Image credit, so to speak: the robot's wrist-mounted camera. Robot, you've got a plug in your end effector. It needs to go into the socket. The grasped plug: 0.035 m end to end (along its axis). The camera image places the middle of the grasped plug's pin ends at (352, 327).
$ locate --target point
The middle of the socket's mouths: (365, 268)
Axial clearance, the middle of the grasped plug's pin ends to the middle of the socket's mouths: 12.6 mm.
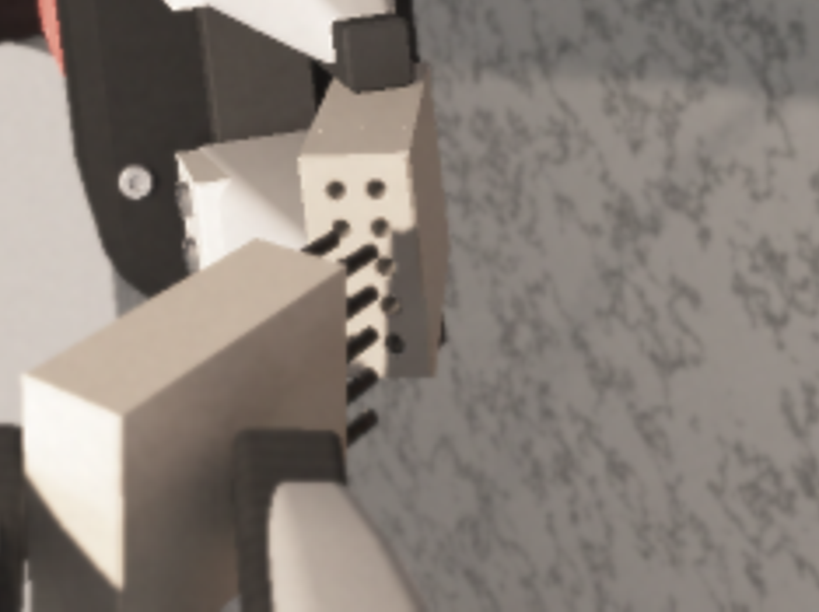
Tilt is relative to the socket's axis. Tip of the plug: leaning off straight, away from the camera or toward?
Toward
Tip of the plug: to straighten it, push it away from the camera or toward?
Away
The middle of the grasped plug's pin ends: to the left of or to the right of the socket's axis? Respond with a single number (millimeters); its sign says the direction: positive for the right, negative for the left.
0
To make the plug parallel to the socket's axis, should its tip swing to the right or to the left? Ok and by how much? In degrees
23.1 degrees left
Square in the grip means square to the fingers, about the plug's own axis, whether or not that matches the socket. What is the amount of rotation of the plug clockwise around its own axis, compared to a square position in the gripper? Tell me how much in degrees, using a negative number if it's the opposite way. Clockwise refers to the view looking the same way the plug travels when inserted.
-1.1
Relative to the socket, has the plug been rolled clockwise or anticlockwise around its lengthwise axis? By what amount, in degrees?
7.7 degrees clockwise
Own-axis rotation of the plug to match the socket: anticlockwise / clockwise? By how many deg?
7.7 degrees anticlockwise
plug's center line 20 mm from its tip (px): (207, 434)
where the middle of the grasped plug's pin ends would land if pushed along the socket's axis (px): (366, 268)
